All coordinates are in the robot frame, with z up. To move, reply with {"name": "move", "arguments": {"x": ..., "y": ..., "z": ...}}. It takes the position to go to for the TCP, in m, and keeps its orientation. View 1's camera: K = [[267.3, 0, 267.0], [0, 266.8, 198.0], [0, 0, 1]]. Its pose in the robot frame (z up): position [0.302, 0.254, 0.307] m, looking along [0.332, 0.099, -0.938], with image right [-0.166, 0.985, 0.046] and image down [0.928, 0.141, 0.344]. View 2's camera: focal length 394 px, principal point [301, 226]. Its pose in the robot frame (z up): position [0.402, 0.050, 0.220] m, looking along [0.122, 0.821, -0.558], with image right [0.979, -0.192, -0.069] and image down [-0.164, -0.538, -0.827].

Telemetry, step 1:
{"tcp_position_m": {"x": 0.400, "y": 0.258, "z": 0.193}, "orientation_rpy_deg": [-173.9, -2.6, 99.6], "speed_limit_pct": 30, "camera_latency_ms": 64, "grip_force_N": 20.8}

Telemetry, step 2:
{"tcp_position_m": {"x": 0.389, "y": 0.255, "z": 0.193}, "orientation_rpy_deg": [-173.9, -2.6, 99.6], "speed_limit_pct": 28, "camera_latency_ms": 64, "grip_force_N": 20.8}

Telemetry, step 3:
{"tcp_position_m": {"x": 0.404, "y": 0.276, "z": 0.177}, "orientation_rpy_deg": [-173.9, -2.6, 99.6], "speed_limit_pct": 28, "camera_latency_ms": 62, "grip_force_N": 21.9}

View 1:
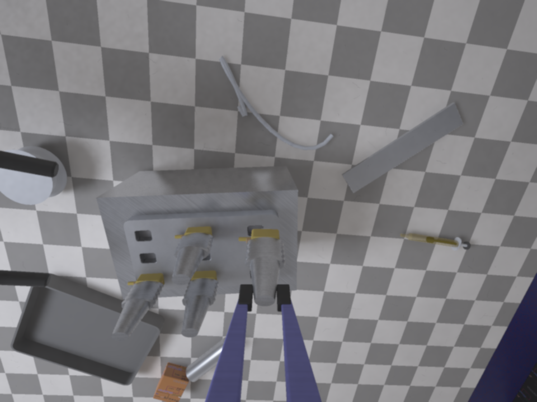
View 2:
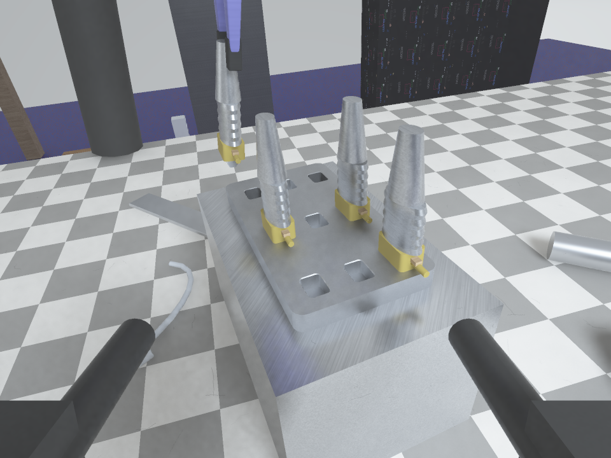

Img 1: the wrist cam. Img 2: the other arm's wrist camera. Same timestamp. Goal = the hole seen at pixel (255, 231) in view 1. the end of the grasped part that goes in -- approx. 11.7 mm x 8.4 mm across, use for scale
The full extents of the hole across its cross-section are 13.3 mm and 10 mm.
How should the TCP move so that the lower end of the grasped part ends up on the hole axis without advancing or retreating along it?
{"name": "move", "arguments": {"x": 0.415, "y": 0.270, "z": 0.177}}
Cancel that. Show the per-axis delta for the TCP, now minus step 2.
{"x": 0.015, "y": 0.021, "z": -0.016}
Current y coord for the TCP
0.276 m
